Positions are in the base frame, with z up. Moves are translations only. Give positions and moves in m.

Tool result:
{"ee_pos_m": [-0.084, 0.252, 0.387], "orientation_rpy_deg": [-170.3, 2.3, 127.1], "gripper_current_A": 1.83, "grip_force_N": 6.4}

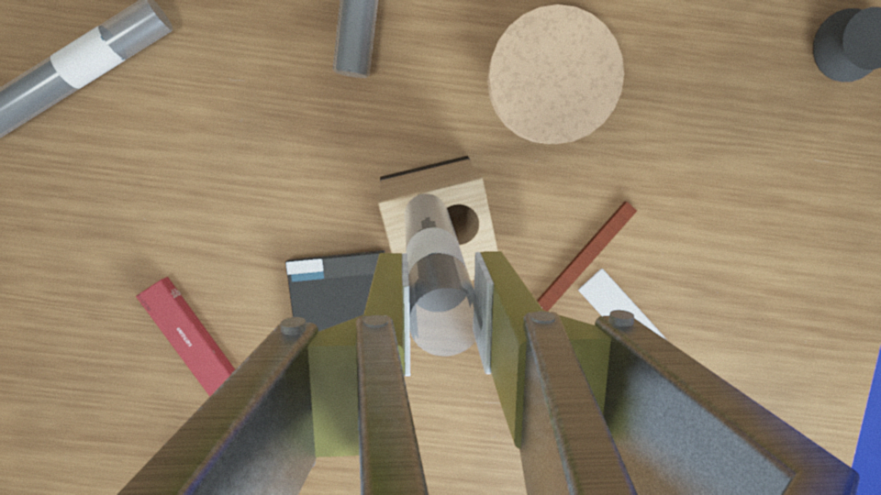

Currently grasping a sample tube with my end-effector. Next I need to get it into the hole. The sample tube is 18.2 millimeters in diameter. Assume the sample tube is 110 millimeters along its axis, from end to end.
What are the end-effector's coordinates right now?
[-0.084, 0.252, 0.387]
